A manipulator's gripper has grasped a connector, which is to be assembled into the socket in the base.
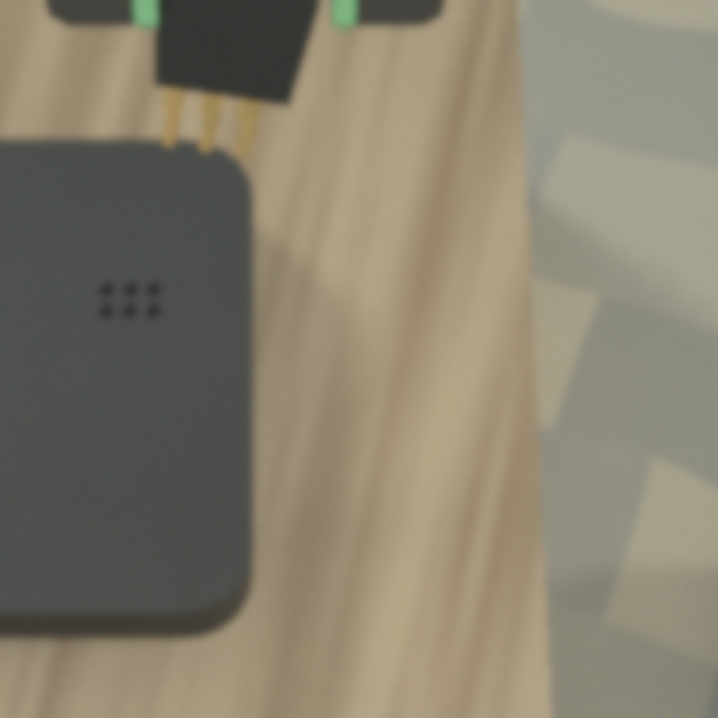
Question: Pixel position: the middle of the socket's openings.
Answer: (129, 299)
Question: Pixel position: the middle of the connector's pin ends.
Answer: (206, 128)
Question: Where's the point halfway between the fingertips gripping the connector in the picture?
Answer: (245, 8)
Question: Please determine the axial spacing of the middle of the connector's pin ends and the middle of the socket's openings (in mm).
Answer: 45
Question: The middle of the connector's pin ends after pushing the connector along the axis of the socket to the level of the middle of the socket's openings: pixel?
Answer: (219, 453)
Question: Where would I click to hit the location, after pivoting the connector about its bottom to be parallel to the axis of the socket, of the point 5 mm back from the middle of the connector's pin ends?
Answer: (203, 69)
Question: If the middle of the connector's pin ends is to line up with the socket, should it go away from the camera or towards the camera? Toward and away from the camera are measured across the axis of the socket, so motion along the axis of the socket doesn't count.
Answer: away
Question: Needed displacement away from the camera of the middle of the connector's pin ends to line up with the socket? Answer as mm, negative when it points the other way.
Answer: 19
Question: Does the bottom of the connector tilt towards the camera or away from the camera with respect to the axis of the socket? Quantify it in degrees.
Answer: 1° away
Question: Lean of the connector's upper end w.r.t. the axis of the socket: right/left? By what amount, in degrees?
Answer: 11° right
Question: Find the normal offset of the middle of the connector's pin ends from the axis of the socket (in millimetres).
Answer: 20
